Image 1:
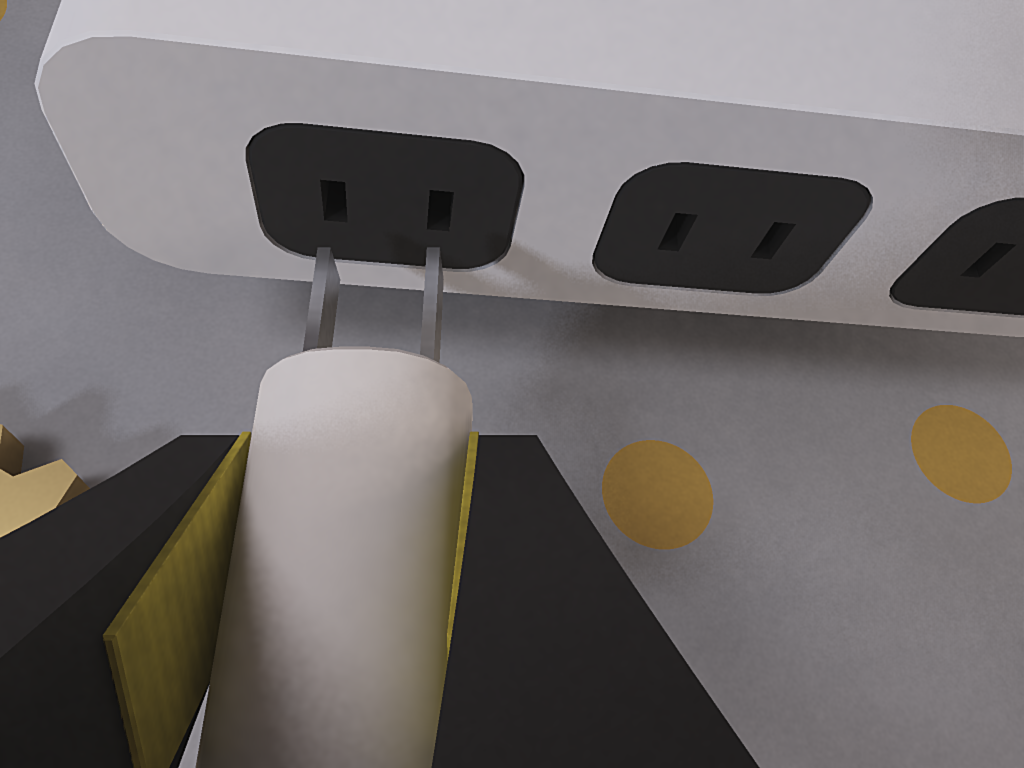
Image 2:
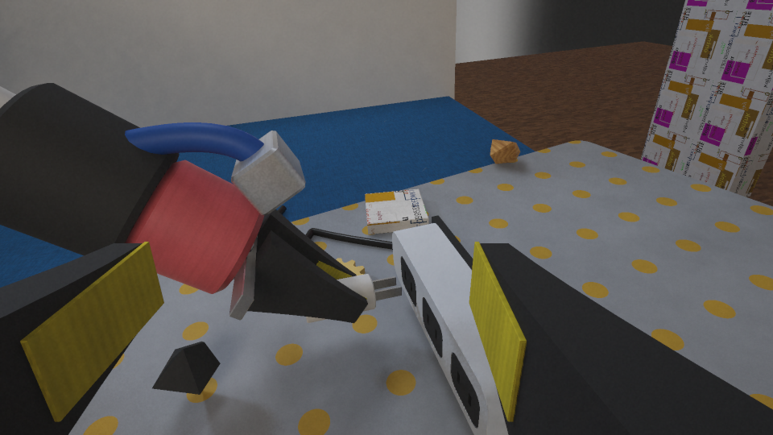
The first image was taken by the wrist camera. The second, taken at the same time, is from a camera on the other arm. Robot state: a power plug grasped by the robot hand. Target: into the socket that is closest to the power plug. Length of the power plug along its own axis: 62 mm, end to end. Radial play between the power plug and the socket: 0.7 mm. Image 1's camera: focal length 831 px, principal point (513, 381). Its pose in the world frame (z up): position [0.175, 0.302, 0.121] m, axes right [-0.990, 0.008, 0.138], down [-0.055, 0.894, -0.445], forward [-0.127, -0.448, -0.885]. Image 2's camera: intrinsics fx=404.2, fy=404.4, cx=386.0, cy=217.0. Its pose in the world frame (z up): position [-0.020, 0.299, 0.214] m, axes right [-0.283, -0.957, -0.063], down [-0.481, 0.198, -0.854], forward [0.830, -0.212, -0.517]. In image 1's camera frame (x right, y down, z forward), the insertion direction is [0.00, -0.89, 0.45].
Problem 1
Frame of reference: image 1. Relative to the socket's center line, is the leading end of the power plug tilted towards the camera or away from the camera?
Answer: away
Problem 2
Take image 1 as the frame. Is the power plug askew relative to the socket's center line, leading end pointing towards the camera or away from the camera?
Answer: away
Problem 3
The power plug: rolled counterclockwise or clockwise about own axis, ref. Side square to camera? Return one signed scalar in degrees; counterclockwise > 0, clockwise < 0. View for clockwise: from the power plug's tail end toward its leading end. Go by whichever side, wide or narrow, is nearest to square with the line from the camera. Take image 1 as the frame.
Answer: 11
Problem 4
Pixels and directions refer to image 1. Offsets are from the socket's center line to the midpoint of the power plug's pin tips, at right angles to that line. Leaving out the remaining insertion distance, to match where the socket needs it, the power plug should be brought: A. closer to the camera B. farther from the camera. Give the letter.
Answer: A
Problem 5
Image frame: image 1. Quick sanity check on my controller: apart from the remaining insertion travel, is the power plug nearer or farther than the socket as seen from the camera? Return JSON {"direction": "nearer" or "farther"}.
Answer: {"direction": "farther"}
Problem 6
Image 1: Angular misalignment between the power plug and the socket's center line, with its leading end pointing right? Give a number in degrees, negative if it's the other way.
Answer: 0
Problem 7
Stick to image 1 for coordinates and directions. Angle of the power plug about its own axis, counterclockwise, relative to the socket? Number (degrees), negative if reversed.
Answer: 8
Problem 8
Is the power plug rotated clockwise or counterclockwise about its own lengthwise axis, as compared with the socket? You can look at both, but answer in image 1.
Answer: counterclockwise
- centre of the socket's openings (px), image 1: (387, 206)
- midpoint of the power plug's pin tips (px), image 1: (382, 261)
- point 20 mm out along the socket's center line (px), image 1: (374, 351)
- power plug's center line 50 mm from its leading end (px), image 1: (340, 705)
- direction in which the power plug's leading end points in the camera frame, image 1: [0.00, -0.87, 0.49]
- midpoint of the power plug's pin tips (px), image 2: (398, 285)
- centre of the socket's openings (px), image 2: (408, 281)
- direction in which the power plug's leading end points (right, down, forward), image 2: [0.96, -0.16, 0.22]
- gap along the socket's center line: 6.7 mm
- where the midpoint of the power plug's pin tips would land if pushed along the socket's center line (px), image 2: (408, 283)
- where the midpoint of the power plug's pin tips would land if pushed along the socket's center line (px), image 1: (386, 216)
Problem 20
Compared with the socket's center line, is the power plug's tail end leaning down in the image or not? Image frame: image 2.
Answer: no
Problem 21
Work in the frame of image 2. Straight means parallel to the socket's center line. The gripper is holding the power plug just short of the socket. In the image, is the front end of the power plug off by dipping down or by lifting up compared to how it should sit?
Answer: down
